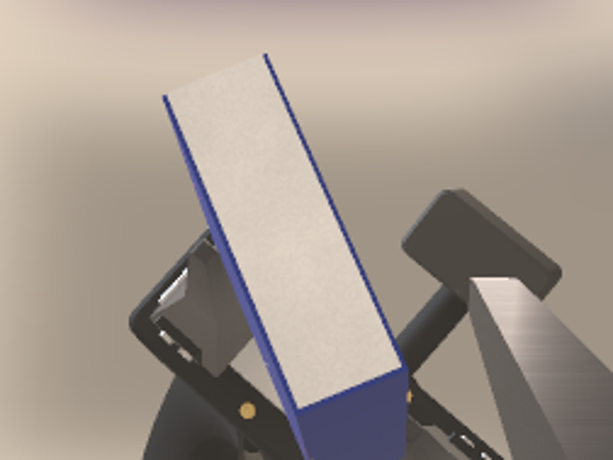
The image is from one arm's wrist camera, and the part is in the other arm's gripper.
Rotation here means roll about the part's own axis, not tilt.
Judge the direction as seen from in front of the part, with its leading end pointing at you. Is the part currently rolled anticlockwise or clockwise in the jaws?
clockwise
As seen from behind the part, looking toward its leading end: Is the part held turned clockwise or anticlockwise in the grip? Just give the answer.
anticlockwise
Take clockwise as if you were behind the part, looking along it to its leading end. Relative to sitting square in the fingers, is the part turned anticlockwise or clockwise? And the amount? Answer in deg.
anticlockwise, 26°
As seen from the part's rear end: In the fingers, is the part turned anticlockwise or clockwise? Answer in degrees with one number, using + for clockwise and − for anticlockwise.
-26
